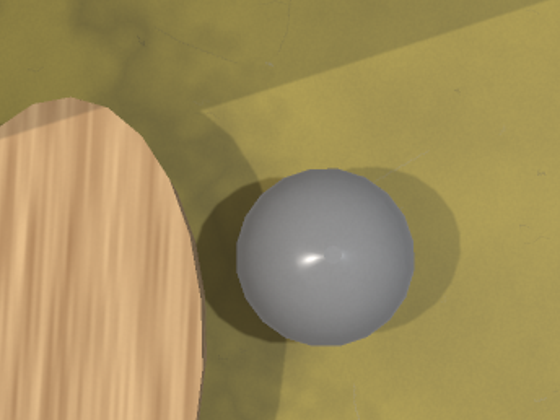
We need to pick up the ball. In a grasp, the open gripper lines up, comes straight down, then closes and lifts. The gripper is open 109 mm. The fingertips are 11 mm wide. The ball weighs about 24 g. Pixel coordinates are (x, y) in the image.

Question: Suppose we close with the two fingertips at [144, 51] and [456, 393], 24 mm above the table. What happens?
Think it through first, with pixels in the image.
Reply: Way in: clear.
The fingers overlap it by 18 mm from their tips.
Width at the pads: 41 mm
Once gripped, the pads press on it about 10° from head-on.
Weight: about 24 g
Center of mass: [324, 257], 1 mm horizontally from the middle of where it's gripped
The pads can hold that.
Answer: It's held firmly, and lifts cleanly.
